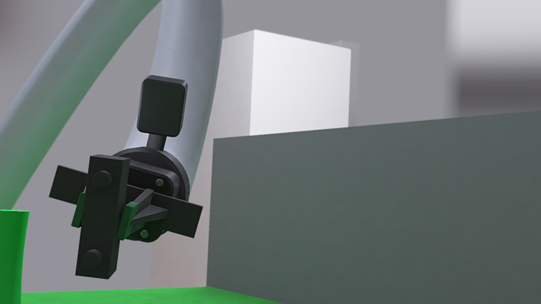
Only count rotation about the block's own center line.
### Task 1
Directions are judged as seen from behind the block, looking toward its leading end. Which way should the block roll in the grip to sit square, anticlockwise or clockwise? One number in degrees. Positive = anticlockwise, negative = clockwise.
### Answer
8.9
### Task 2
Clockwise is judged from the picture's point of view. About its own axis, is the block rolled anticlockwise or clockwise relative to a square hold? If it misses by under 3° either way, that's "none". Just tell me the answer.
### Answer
Anticlockwise
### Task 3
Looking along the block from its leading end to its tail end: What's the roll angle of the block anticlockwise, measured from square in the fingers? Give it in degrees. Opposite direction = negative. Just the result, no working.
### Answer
8.9
